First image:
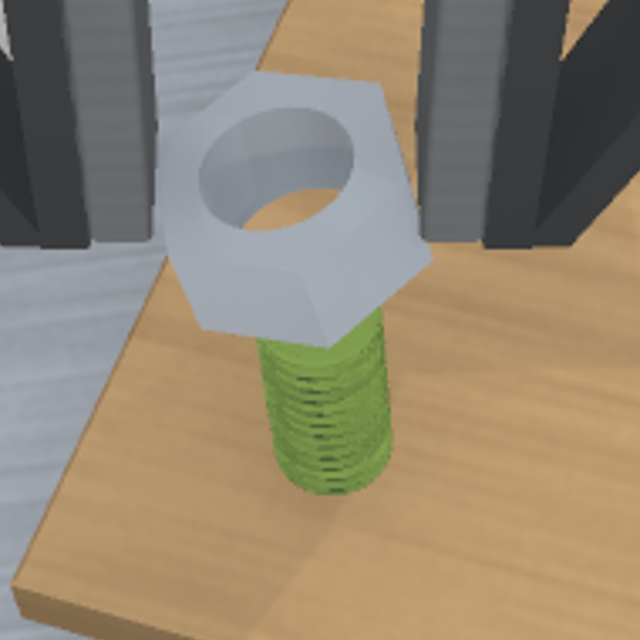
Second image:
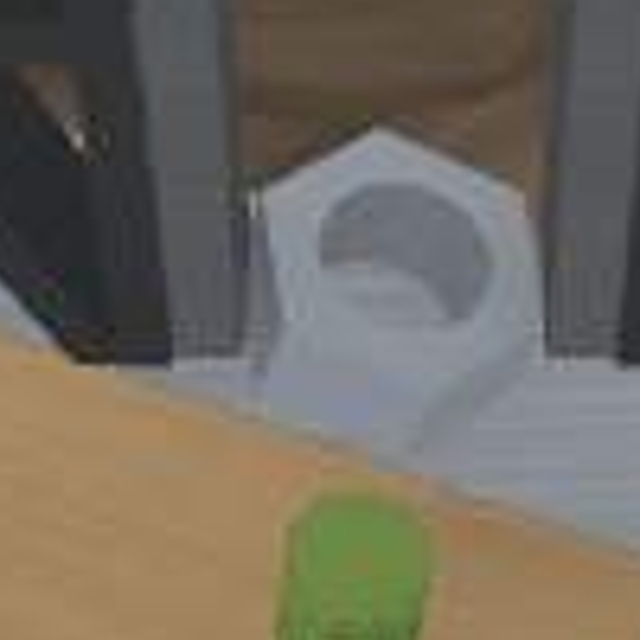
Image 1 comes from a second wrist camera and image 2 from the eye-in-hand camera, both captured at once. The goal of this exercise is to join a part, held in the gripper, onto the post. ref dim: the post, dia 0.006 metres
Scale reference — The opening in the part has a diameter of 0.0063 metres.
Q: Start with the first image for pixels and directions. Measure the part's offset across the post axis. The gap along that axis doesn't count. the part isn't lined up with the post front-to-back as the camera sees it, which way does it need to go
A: back, away from the camera
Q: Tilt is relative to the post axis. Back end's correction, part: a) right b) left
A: a
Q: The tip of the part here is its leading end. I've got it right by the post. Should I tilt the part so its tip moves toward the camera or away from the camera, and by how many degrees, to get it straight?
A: Tip away from the camera, 3°
